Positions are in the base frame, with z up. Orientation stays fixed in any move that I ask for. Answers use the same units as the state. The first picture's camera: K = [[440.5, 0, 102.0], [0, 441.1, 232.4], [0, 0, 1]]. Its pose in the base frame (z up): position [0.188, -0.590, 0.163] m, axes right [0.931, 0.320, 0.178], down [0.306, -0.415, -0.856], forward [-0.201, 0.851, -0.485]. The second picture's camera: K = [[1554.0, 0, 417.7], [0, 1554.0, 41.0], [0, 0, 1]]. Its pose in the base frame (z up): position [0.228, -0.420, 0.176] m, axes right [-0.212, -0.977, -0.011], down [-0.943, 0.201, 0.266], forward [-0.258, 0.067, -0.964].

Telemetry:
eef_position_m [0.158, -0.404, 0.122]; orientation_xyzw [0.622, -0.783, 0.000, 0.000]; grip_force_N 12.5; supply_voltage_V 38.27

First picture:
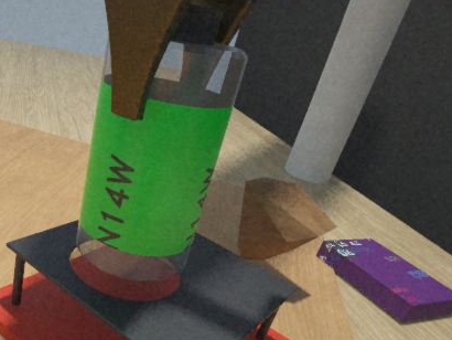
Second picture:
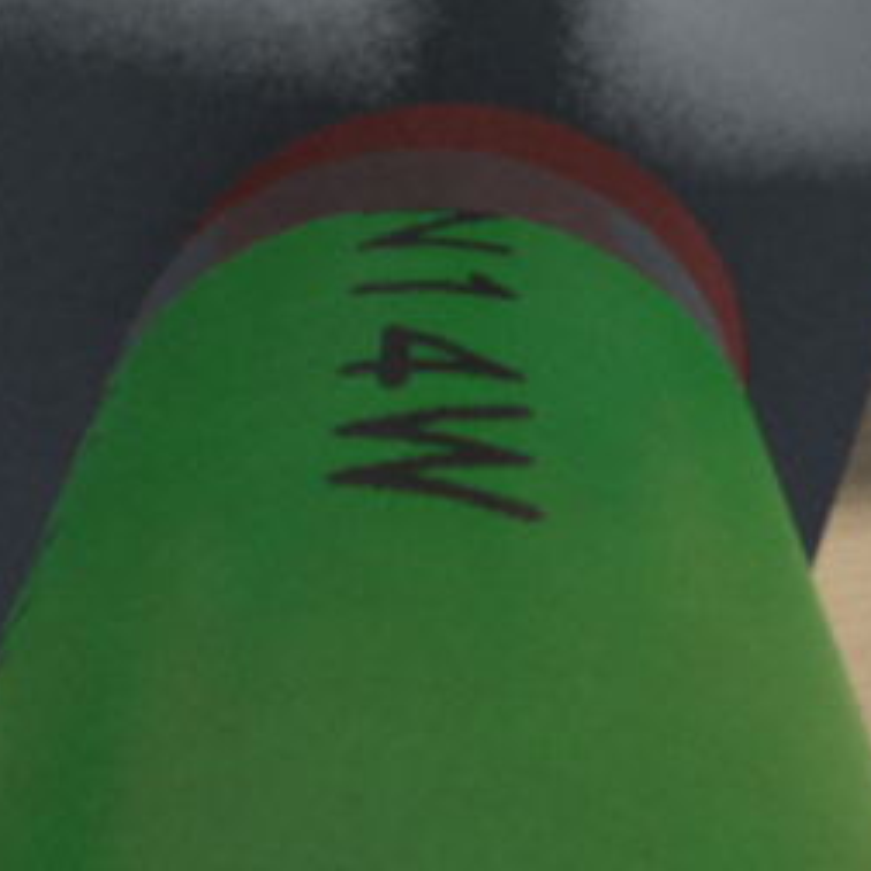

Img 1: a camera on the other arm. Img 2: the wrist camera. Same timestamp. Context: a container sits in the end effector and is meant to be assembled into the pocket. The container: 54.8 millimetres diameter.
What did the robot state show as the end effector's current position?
[0.158, -0.404, 0.122]

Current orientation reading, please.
[0.622, -0.783, 0.000, 0.000]
